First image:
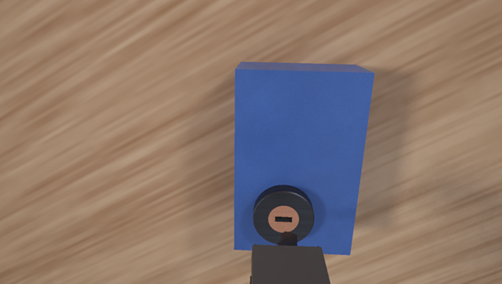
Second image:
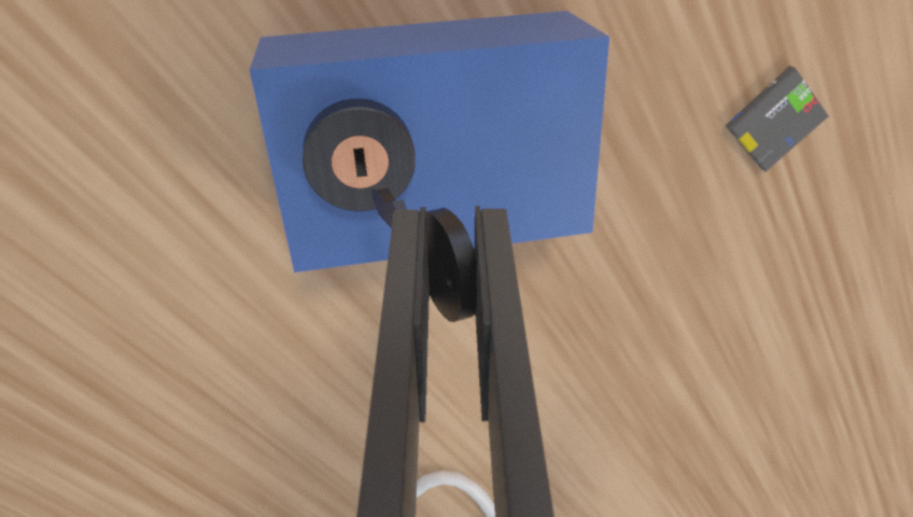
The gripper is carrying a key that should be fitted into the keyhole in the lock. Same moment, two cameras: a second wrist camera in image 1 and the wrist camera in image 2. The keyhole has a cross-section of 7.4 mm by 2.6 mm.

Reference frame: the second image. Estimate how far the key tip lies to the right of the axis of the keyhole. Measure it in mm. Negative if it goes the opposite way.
2.7
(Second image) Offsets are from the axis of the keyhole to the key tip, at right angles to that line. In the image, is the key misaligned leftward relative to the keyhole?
No
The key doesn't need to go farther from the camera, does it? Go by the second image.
No, it doesn't.
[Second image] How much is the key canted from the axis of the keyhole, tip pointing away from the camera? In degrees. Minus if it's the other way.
4.4
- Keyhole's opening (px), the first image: [283, 219]
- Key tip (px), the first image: [287, 234]
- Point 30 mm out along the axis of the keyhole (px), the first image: [286, 265]
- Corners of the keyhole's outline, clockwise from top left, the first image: [275, 216], [292, 217], [292, 222], [274, 221]
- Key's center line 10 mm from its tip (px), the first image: [286, 243]
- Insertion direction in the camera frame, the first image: [0.05, -0.32, 0.95]
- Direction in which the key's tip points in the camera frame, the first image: [0.12, -0.07, 0.99]
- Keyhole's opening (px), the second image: [360, 162]
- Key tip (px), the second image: [377, 193]
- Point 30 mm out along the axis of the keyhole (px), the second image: [368, 224]
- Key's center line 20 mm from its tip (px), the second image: [410, 227]
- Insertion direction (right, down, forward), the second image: [-0.18, -0.53, 0.83]
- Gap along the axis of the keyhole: 15.5 mm
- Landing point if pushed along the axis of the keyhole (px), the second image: [372, 164]
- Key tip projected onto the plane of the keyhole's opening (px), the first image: [285, 213]
